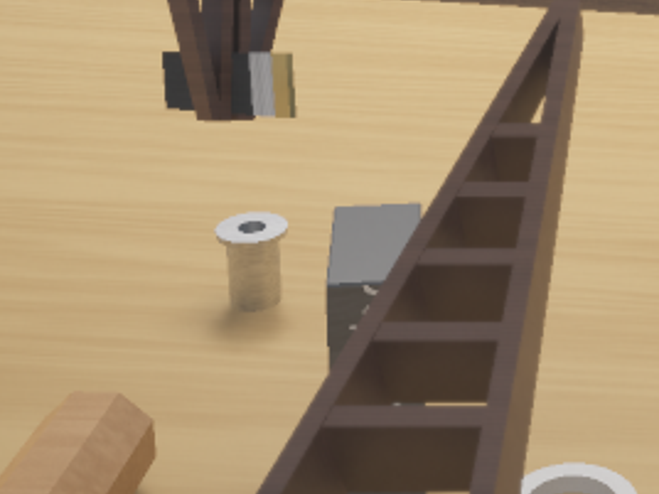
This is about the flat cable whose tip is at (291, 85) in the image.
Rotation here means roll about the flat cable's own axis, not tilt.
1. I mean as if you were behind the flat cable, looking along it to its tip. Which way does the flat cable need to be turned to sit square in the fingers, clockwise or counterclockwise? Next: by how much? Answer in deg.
Counterclockwise, 4°
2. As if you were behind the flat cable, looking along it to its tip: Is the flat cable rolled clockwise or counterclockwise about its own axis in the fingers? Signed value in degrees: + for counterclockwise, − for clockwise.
-4
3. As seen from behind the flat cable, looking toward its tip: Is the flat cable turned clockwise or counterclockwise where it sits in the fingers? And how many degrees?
Clockwise, 4°
